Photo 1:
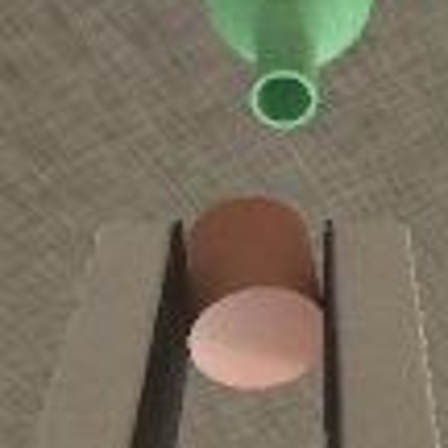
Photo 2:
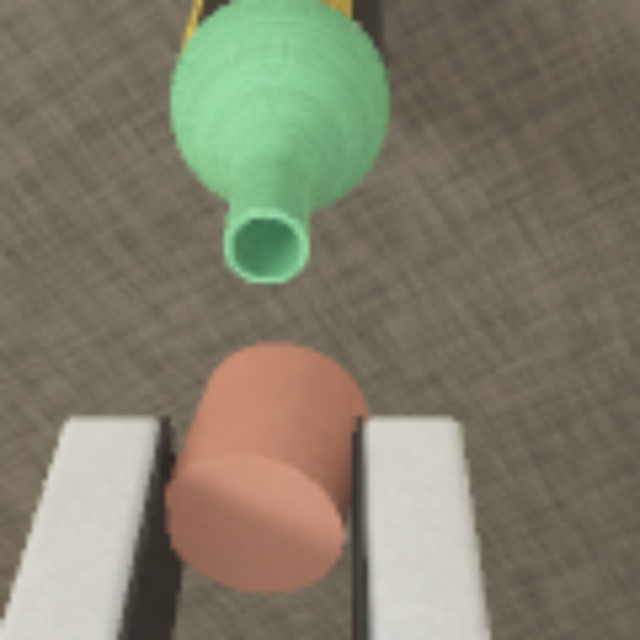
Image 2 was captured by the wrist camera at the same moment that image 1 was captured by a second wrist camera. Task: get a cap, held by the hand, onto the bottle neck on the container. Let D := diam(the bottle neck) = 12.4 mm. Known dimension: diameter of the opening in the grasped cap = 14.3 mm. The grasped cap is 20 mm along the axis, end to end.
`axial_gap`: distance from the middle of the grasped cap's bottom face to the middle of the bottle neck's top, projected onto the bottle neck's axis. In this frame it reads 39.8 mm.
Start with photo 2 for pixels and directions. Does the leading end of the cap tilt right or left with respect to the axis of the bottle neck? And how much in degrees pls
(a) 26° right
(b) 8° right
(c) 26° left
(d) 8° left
b
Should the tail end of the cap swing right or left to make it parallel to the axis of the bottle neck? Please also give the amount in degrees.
Right, 8°
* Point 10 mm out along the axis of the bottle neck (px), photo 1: (281, 129)
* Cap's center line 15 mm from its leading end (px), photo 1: (256, 315)
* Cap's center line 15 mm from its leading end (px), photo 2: (260, 496)
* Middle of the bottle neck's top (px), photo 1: (283, 100)
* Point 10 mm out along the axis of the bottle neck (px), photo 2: (262, 284)
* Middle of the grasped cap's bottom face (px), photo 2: (286, 409)
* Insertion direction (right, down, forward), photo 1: [0.00, -0.57, 0.82]
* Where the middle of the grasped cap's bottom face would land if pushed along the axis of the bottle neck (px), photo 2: (296, 238)
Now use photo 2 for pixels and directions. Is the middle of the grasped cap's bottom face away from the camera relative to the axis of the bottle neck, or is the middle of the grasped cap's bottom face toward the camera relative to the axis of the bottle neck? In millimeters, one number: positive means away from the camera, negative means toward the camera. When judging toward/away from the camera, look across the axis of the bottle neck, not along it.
-2
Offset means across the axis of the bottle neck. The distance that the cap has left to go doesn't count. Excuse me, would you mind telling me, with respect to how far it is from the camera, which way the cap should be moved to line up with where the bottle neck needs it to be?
Farther from the camera
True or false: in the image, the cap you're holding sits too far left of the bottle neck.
False
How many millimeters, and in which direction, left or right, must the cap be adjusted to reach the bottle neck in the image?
4 mm, left
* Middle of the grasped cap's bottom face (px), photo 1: (247, 245)
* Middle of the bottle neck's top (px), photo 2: (266, 248)
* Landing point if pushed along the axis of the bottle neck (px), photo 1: (259, 107)
